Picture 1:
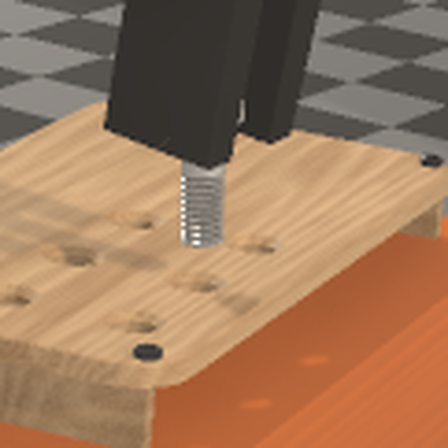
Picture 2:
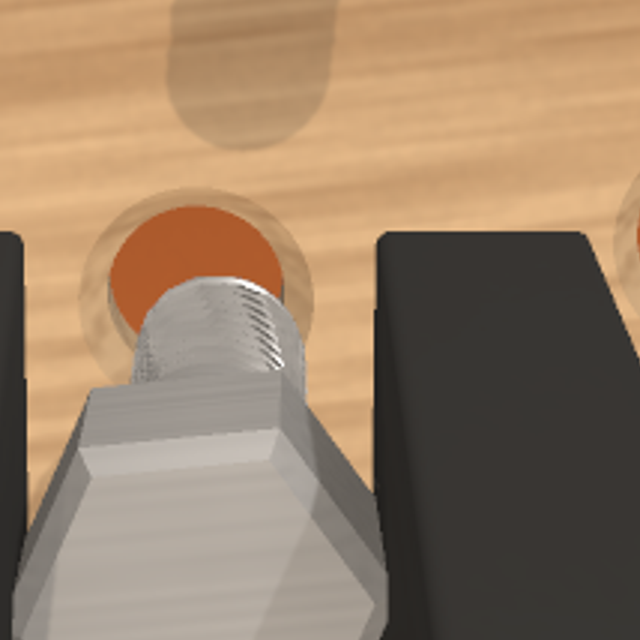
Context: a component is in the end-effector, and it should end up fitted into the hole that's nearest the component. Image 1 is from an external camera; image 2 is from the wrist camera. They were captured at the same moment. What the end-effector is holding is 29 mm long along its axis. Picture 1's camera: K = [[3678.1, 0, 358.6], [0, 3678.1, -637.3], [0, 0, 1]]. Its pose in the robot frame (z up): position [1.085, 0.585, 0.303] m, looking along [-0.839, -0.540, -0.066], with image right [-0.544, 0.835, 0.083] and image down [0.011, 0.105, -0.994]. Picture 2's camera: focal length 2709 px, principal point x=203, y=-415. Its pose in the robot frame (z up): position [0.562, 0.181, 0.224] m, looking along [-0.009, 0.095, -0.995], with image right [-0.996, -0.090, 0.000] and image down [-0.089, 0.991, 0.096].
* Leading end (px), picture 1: x=202, y=241
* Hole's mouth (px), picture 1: x=195, y=281
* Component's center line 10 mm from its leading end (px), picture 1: x=202, y=185
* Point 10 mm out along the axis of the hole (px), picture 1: x=200, y=225
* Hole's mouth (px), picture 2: x=196, y=302
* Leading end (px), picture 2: x=220, y=357
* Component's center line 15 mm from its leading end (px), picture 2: x=210, y=478
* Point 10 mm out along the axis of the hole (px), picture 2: x=195, y=383
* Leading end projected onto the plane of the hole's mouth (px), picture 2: x=219, y=303
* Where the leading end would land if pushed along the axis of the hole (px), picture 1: x=198, y=279

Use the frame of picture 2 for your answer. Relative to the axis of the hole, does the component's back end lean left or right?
Left

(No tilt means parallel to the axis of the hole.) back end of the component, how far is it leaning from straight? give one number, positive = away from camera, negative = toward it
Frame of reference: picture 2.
-3°

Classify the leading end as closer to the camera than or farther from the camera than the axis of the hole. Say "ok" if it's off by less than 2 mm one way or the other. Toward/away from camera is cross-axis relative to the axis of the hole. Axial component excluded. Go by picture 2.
ok
